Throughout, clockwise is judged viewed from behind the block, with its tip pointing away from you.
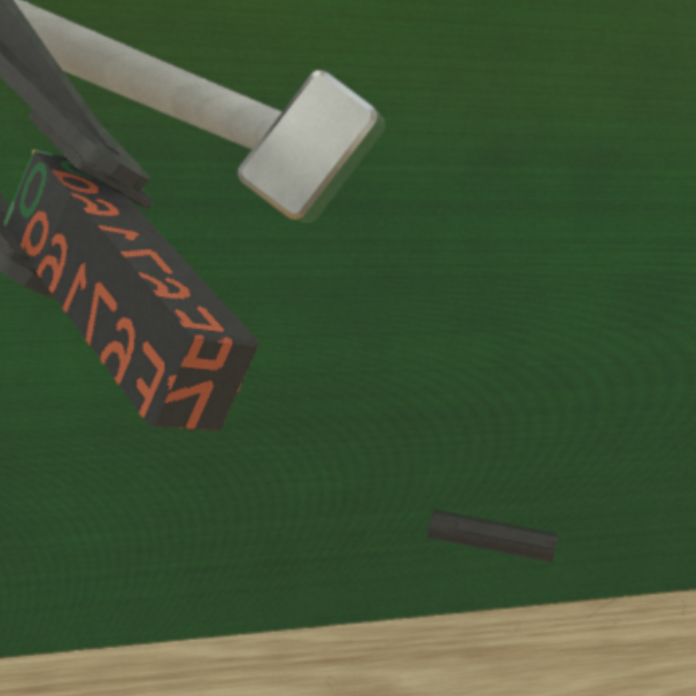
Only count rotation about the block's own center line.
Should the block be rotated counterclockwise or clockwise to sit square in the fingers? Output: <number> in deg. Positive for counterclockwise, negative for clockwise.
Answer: 17

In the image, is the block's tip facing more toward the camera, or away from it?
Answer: toward
